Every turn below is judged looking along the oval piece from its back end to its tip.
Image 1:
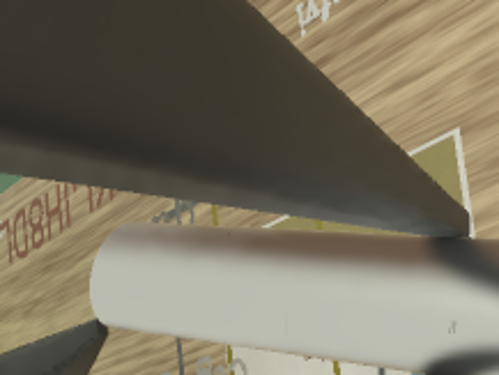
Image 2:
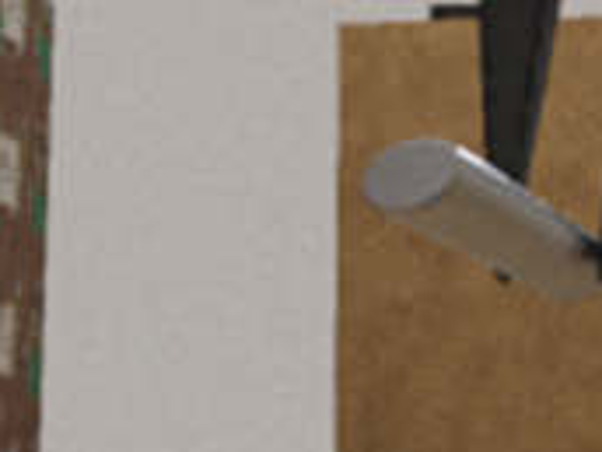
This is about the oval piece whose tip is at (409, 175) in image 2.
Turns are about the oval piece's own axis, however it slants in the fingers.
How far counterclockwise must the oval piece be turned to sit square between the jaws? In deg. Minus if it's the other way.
15.2
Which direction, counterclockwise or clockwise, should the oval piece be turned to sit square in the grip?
counterclockwise
